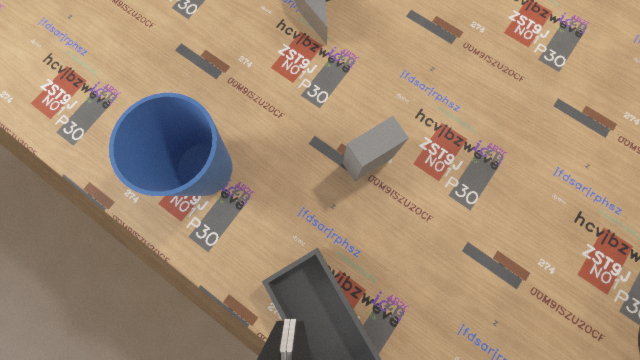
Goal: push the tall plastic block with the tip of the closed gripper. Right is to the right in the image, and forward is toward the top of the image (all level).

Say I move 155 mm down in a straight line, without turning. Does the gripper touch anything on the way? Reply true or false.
false
